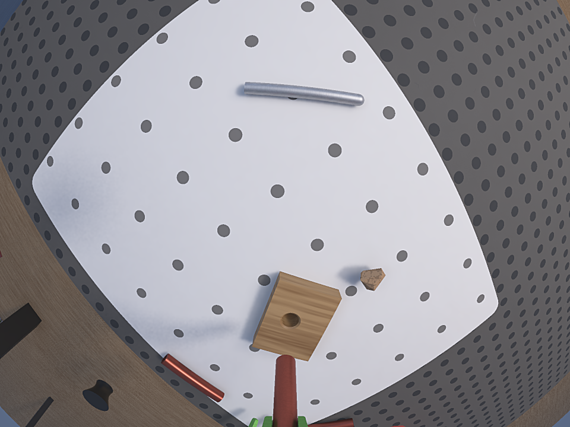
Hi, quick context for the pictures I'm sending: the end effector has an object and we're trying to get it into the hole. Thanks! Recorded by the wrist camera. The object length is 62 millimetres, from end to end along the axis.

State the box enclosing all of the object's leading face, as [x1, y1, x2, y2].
[275, 354, 295, 368]

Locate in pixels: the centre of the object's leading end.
x=285, y=361

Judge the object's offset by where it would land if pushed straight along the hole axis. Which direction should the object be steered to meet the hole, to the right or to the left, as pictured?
It should be steered to the right.

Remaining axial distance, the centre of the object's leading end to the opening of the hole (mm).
37.6 mm

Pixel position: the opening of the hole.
x=290, y=321

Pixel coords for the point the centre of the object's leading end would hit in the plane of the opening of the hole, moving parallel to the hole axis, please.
x=285, y=325

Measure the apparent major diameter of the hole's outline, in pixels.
17 px

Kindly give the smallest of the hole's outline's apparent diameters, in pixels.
14 px

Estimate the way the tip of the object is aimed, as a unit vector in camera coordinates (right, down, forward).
[0.01, -0.21, 0.98]

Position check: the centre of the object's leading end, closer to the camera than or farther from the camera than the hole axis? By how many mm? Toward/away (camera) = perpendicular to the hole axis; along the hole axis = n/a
farther, 3.4 mm

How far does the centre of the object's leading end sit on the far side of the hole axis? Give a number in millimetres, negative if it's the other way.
+3.4

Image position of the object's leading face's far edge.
x=285, y=368

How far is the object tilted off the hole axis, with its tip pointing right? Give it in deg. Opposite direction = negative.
0

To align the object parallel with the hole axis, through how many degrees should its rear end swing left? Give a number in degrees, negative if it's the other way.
0

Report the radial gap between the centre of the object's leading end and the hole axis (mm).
4.7 mm
